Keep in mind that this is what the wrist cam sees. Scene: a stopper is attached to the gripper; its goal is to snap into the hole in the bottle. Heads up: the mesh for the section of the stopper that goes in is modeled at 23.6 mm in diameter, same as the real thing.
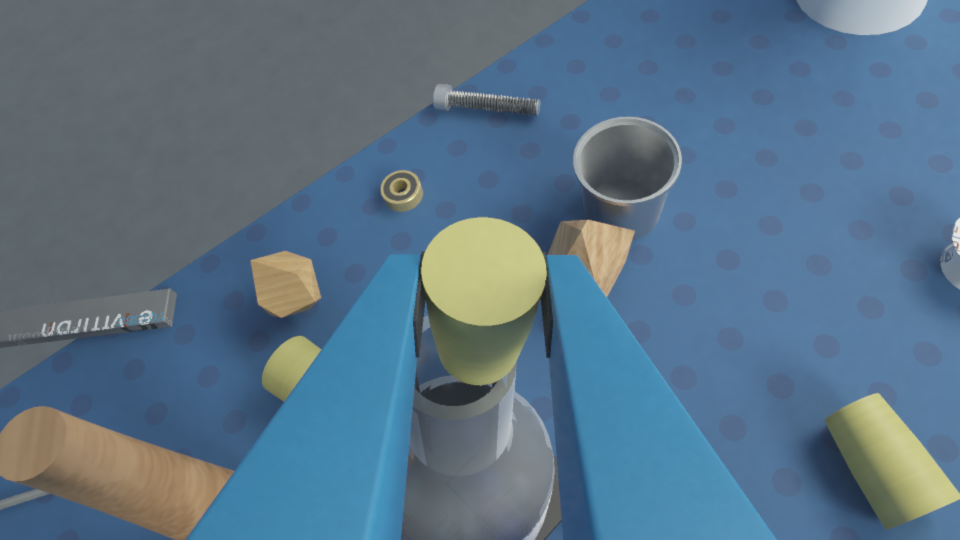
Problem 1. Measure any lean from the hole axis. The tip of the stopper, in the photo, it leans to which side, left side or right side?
left

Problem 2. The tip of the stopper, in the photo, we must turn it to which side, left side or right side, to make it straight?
right

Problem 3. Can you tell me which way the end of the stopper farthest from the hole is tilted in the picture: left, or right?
Right

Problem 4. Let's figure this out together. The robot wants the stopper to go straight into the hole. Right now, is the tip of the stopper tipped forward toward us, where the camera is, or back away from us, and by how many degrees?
Back away from us, 5 degrees.

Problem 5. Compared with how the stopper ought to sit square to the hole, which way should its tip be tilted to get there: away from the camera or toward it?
Toward it

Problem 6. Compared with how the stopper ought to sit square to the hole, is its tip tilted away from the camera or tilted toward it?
Away from the camera

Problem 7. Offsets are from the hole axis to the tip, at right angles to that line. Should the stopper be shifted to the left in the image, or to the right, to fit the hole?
It should be shifted to the left.

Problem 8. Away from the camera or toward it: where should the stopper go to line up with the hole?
Toward it
